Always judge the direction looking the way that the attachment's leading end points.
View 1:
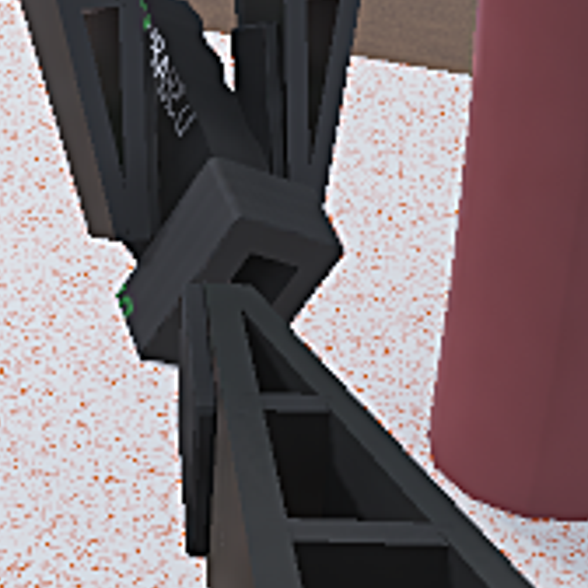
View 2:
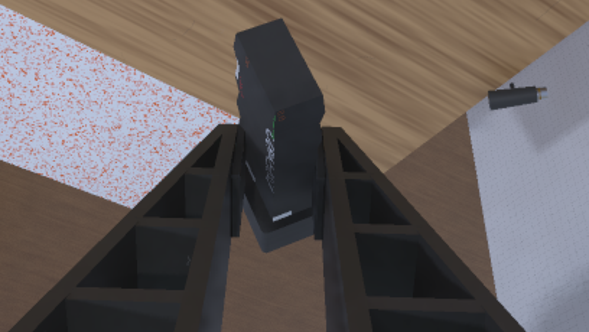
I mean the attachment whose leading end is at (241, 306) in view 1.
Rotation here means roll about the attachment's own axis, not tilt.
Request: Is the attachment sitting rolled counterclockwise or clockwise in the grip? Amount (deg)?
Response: 24.5° counterclockwise
